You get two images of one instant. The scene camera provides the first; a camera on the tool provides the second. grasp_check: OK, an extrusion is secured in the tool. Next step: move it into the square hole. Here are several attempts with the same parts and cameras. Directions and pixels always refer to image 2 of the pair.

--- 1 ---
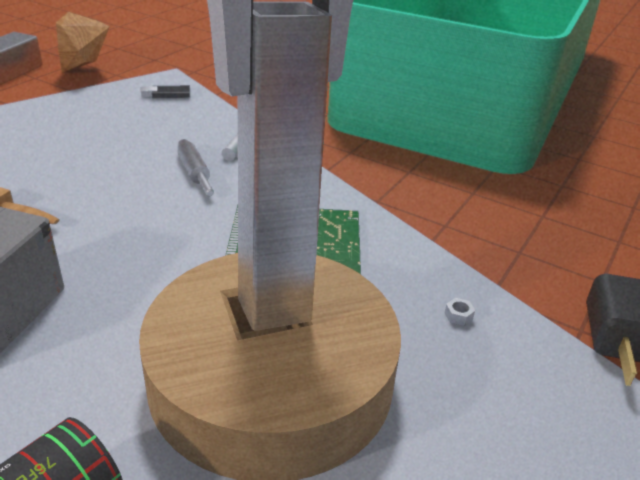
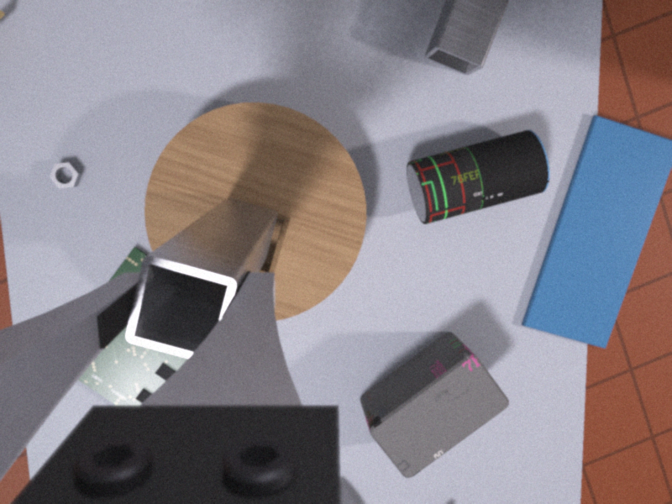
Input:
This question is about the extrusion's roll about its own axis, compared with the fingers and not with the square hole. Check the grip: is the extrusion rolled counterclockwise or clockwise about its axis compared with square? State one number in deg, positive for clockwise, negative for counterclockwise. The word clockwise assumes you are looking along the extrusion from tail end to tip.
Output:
16
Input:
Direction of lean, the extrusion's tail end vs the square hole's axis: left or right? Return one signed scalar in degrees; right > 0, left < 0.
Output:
-4
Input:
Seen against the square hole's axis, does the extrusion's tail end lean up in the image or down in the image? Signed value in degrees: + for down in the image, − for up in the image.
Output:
5
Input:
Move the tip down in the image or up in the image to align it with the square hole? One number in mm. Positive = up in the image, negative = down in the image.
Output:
-4.1
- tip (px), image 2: (246, 229)
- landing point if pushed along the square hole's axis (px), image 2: (246, 228)

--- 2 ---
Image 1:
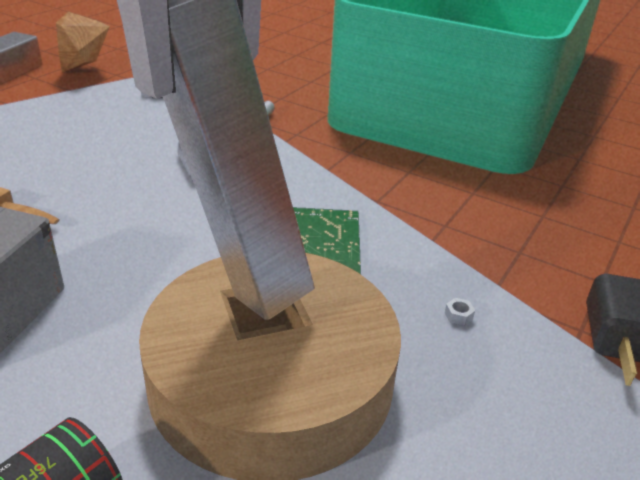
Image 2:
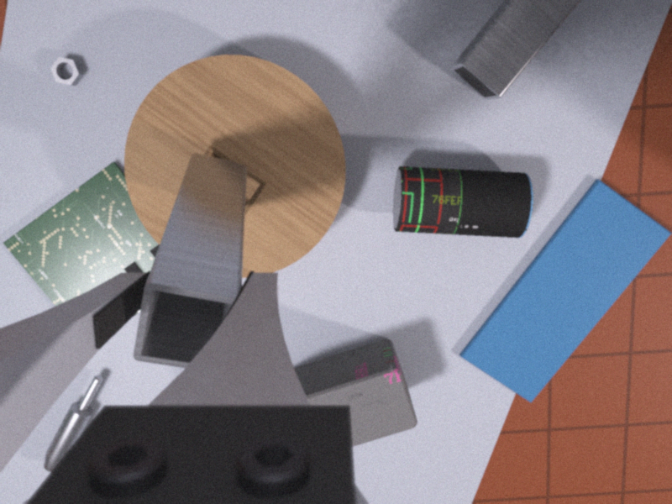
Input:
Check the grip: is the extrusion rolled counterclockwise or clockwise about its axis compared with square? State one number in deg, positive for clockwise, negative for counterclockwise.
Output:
16
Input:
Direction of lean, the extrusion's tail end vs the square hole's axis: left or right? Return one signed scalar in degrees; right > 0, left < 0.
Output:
7
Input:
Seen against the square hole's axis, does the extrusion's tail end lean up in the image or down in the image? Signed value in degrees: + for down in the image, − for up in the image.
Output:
13
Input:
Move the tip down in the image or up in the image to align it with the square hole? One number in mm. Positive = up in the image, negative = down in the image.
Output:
-3.5
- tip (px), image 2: (214, 184)
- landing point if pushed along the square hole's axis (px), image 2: (219, 182)

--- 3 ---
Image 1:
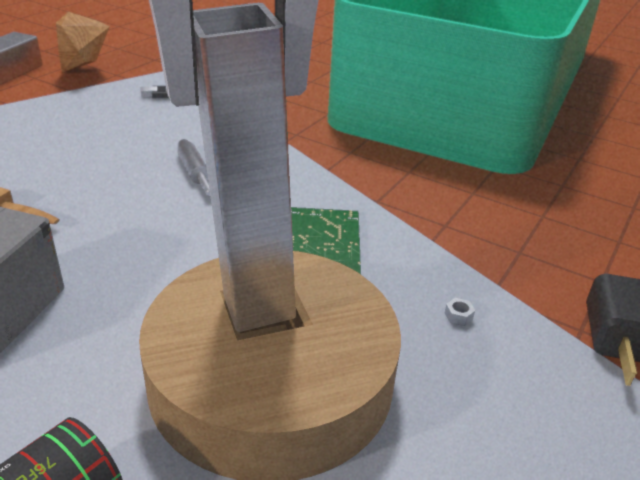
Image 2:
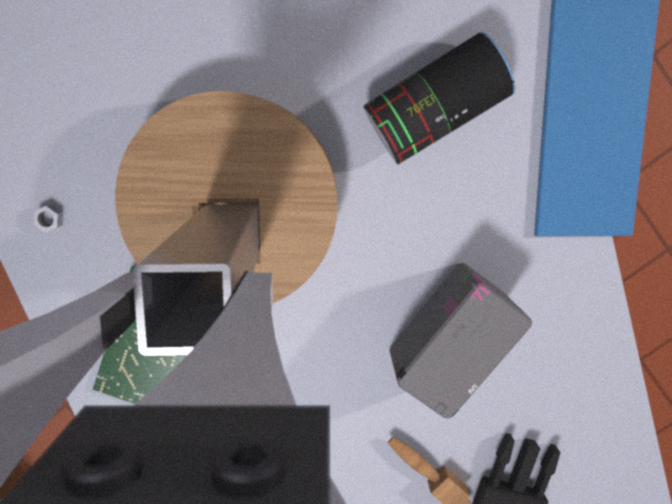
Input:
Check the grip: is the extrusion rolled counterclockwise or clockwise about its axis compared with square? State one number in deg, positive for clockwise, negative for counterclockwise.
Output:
0
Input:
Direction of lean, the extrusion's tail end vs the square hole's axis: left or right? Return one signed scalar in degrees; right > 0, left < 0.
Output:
4
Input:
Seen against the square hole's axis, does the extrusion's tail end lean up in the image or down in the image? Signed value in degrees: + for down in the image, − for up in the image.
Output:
-1
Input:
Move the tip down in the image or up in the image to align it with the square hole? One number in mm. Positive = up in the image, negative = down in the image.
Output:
-0.6
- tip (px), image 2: (231, 231)
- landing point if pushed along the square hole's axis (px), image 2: (232, 230)

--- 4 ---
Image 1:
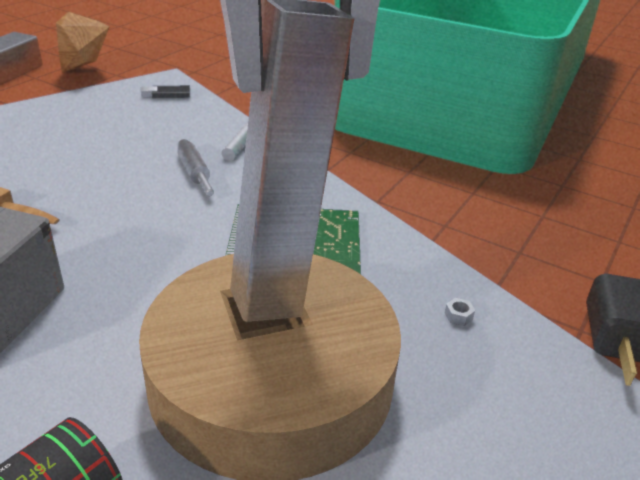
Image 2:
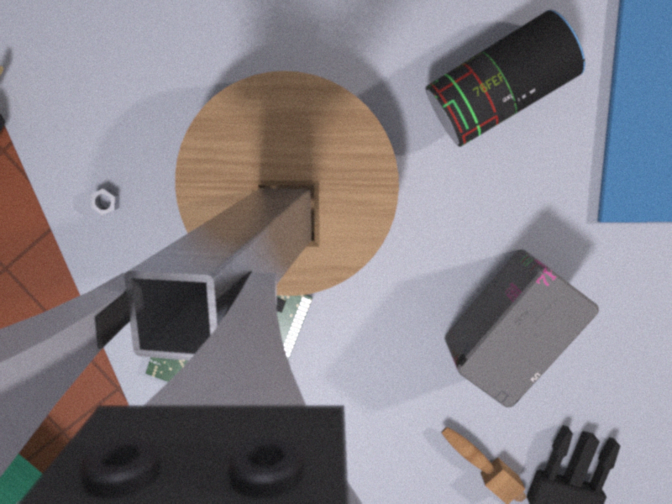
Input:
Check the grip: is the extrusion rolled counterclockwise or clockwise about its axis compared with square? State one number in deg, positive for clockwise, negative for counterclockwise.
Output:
0
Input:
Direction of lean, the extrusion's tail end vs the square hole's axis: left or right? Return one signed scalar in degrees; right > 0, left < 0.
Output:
-8
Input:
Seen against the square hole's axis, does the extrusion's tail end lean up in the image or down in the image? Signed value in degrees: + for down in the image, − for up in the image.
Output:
4
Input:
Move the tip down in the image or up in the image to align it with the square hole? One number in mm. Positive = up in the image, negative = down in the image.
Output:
0.1
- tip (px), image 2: (284, 215)
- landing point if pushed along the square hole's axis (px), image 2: (285, 214)
